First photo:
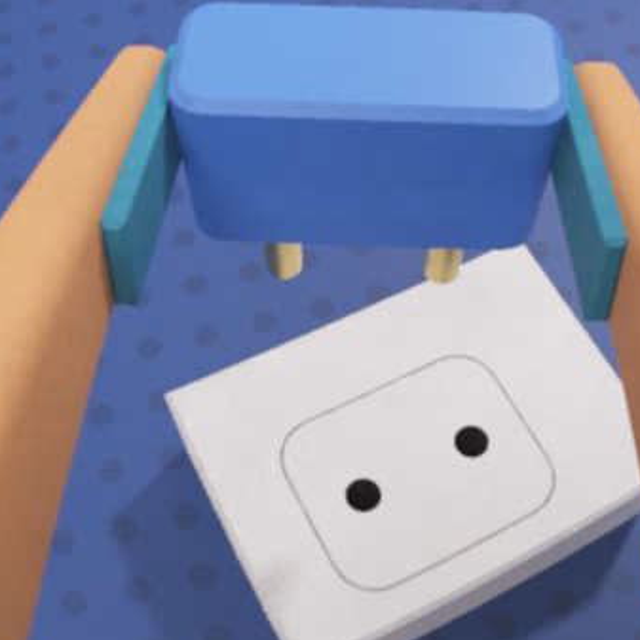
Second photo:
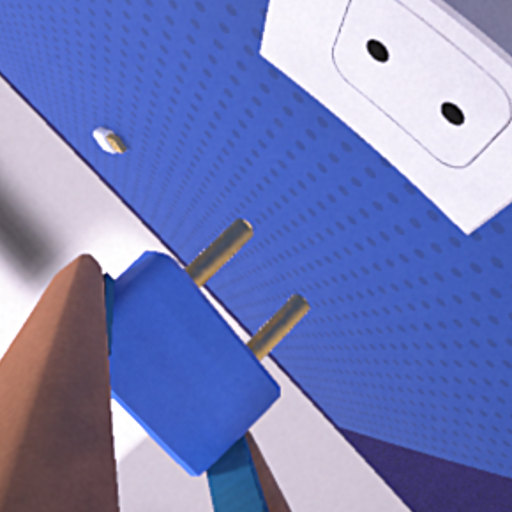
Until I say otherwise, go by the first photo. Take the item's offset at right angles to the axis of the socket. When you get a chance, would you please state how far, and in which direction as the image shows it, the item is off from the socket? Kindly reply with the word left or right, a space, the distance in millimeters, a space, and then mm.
left 10.3 mm
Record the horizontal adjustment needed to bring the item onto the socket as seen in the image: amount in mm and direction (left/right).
10.3 mm right
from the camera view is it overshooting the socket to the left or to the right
to the left
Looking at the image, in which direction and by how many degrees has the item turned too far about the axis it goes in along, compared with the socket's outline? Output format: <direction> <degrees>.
clockwise 29
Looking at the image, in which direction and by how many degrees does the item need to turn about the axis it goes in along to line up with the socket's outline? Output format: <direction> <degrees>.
counterclockwise 29
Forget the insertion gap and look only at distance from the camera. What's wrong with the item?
Too far from the camera.
